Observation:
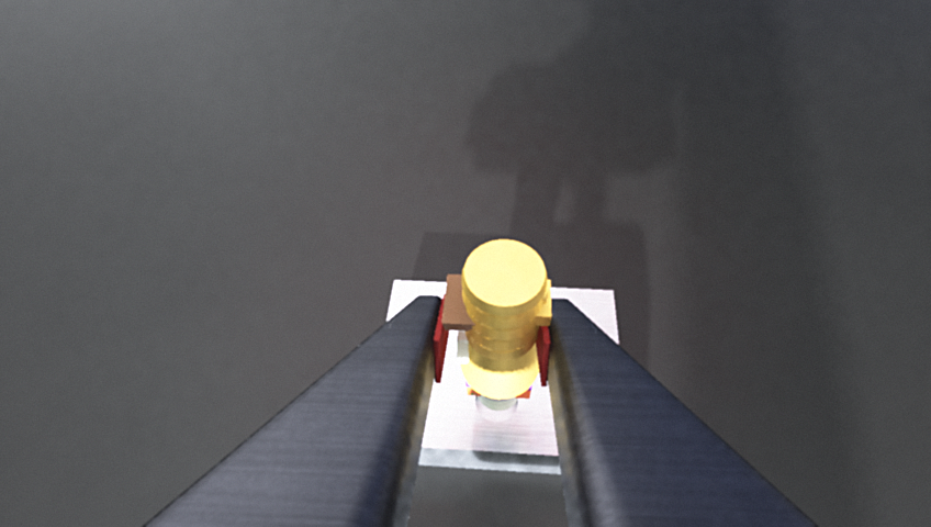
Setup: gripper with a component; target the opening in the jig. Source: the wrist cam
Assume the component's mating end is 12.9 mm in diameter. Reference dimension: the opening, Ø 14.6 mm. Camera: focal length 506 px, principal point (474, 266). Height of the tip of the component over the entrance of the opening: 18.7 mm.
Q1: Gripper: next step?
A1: Shift the component 4.1 mm away from the camera. Then guide it straight in.
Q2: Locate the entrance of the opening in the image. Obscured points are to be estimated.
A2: (496, 400)
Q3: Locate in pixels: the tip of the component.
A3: (498, 391)
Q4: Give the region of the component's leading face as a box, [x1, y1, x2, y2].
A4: [478, 372, 518, 410]
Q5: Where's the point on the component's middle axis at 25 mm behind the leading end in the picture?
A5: (500, 355)
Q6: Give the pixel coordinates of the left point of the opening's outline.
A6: (475, 398)
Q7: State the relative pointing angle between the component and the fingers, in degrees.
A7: 59
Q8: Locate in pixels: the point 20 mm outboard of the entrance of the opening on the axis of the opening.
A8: (497, 376)
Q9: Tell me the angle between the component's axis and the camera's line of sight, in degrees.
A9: 22
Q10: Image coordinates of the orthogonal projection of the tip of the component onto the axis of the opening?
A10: (497, 378)
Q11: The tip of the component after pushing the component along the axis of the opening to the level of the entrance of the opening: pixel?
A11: (497, 412)
